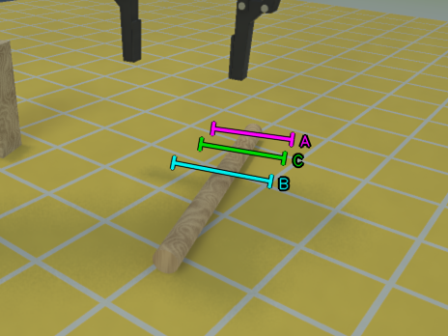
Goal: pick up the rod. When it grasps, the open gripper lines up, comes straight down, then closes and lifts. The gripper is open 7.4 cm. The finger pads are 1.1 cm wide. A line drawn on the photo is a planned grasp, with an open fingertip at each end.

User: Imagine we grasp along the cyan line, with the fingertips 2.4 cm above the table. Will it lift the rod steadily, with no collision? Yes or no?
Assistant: No
